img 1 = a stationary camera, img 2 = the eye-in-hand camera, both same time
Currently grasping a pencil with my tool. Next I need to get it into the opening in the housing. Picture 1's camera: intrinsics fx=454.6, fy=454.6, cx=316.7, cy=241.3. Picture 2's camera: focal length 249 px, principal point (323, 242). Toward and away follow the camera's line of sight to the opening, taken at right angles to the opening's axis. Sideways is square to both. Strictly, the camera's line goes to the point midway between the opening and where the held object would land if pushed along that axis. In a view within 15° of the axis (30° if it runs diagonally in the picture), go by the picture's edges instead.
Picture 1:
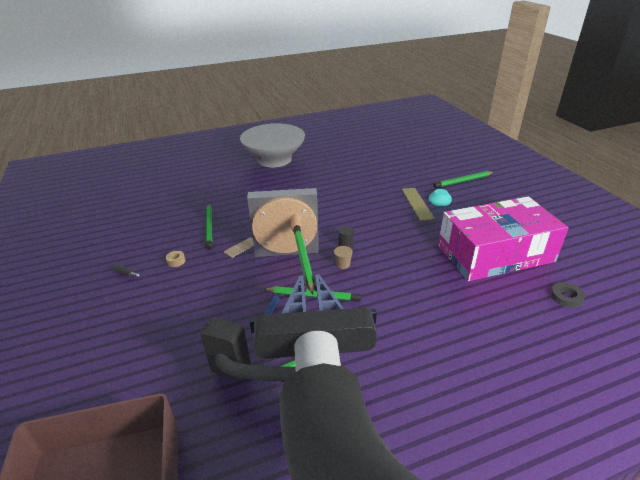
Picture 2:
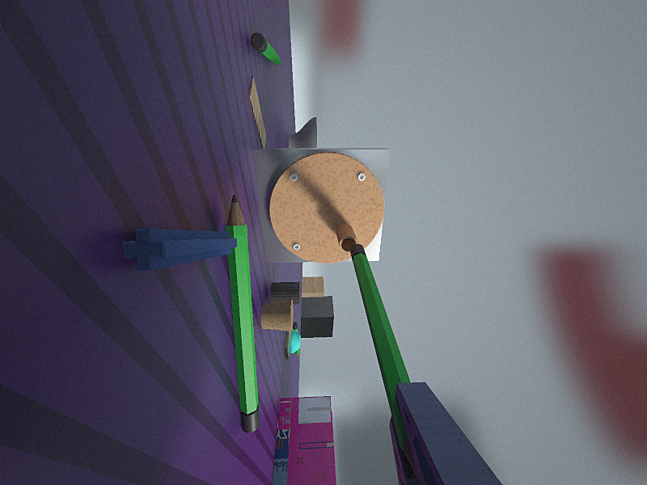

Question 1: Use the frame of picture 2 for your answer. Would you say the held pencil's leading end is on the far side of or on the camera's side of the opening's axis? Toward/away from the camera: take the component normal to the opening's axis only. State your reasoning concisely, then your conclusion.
Picture 2: leading end at (356, 249), opening at (348, 244)
Picture 1: leading end at (296, 228), opening at (296, 228)
Let g be the gap along the axis, d the offset away from picture 2's camera, and s the offset to the right in picture 2
s ≈ 4.2 mm
In picture 2 it looks 4.6 mm out along the axis: 0.44 g + 0.9 d - 0.02 s = 4.6
In picture 1 it looks 0.1 mm out along the axis: 0.57 g - 0.28 d - 0.77 s = 0.1
Solving: g = 6.8 mm, d = 1.9 mm
So: Far side
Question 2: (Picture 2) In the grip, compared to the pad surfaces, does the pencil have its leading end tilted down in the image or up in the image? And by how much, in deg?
Up, 6 deg
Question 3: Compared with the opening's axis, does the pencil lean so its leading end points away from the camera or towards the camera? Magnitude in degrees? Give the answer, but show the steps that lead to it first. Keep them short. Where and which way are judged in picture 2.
Leading end at (356, 249)
50 mm back along its center line: (371, 297)
If it were straight, that would be at (372, 290)
The difference has a component of 6.9 px away from the camera
At about 1.53 px/mm, that's 6.9 / 1.53 = 4.5 mm
Its back end leans asin(4.5 / 50) = 5° that way, so its leading end points towards the camera
So: Towards, 5 deg
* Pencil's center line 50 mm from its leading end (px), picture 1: (302, 251)
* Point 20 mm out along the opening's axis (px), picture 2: (352, 257)
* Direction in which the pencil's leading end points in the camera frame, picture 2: [-0.04, -0.50, 0.87]
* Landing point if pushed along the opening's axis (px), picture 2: (355, 245)
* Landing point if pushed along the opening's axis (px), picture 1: (296, 225)
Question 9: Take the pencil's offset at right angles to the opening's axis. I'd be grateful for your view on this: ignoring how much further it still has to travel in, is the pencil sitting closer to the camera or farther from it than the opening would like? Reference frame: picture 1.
closer
